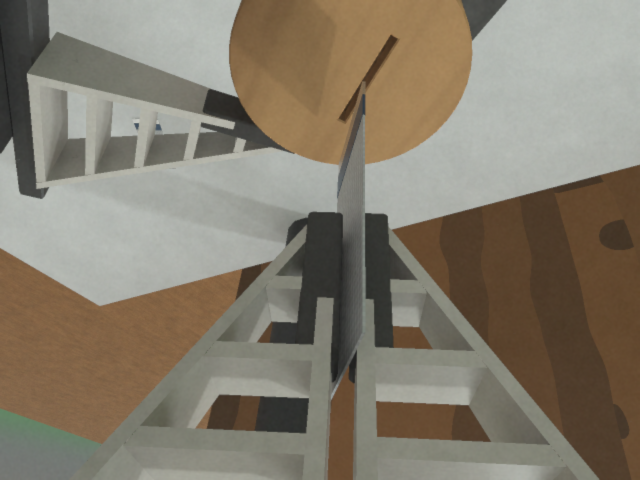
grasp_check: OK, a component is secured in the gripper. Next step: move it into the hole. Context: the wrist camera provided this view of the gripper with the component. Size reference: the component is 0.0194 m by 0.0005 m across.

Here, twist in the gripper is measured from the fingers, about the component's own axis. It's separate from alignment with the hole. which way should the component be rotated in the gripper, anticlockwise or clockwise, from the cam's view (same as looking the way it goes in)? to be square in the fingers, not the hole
anticlockwise
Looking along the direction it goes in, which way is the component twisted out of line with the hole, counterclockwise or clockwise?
It's twisted 15° counterclockwise out of line.
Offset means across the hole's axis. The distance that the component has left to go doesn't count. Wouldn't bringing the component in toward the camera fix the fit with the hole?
Yes
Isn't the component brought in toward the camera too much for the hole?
No
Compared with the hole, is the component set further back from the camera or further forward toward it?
Further back
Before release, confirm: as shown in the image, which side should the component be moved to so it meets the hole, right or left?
Right
